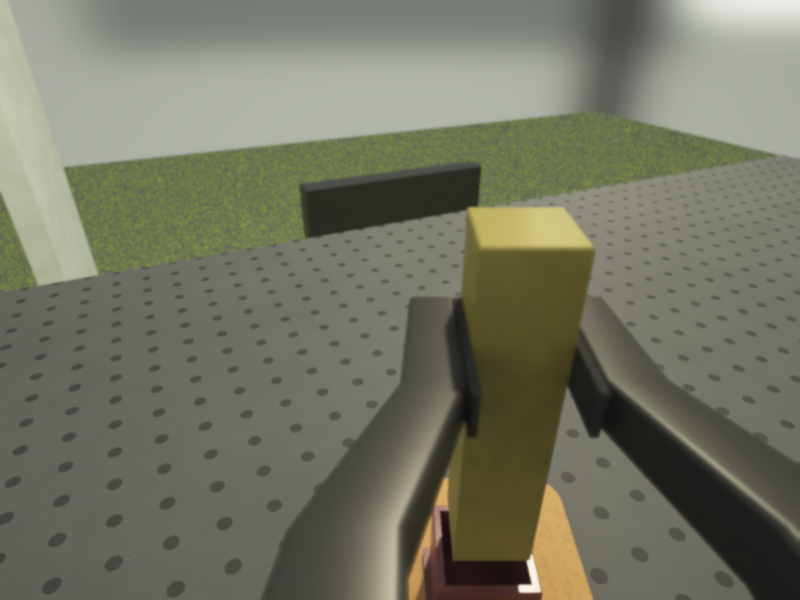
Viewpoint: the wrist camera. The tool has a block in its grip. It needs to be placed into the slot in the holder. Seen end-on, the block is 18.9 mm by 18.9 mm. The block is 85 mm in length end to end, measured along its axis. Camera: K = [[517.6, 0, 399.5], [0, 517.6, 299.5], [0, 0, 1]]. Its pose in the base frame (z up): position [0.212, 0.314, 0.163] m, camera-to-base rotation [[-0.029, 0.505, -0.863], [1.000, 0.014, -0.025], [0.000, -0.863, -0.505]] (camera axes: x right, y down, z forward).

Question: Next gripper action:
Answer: It's lined up and straight, so push it straight in.
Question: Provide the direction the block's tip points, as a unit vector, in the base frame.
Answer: [0.00, 0.00, -1.00]
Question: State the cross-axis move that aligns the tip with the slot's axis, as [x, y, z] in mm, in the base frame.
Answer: [-1.0, 0.0, 0.0]
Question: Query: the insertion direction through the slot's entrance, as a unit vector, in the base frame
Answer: [0.00, 0.00, -1.00]
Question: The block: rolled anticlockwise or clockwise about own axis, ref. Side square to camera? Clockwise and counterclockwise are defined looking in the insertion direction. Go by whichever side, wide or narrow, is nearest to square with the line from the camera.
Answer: Anticlockwise
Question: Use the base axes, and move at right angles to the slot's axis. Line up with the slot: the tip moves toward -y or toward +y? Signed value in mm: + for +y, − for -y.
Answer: 0.0
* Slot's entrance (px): (483, 545)
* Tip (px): (486, 527)
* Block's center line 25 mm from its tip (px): (495, 460)
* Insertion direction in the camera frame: [0.00, 0.86, 0.51]
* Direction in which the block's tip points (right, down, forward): [0.00, 0.86, 0.51]
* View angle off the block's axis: 37°
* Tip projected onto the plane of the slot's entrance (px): (483, 548)
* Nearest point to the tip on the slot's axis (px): (485, 524)
